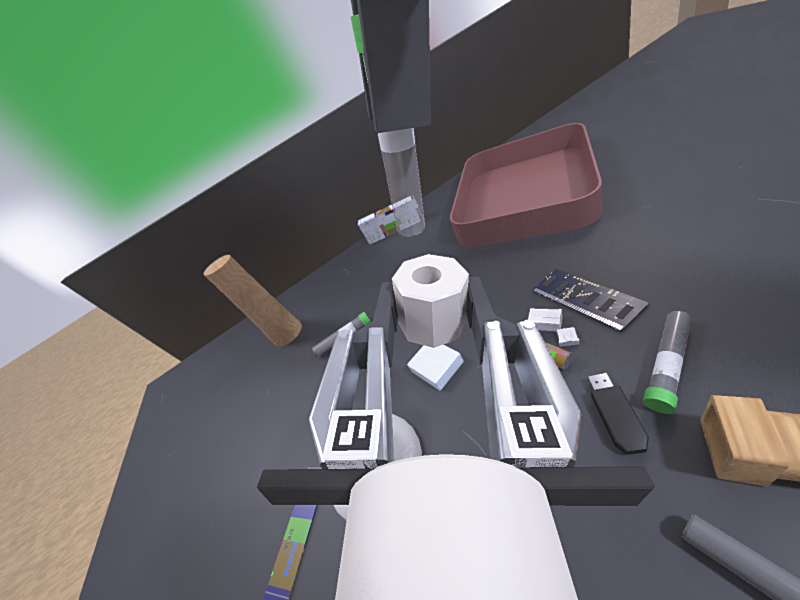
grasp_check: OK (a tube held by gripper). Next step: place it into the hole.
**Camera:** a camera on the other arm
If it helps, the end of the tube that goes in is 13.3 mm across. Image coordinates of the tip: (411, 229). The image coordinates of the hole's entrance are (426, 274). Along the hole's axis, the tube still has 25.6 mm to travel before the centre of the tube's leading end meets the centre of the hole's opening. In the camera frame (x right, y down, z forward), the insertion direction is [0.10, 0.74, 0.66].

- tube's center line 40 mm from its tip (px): (396, 138)
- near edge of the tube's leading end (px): (411, 236)
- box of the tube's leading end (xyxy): [398, 222, 423, 236]
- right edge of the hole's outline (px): (441, 273)
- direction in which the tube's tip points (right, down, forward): [0.16, 0.70, 0.70]
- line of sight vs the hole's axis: 53°
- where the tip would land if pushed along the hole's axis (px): (415, 273)
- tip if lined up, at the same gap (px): (424, 230)
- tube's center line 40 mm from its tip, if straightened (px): (403, 136)
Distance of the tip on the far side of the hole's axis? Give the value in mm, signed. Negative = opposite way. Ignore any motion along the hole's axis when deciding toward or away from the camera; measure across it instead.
2.4
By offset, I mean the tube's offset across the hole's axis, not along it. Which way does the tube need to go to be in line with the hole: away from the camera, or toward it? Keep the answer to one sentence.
It needs to go toward the camera.
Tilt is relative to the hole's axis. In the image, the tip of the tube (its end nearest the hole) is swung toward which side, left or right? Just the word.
right
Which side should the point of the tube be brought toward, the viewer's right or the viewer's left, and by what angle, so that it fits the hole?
The viewer's left, 4°
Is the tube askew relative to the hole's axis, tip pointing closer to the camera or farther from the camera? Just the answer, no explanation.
farther
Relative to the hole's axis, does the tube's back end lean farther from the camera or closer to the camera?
closer
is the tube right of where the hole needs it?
no
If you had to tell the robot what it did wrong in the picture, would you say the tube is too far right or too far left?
I'd say it's too far left.
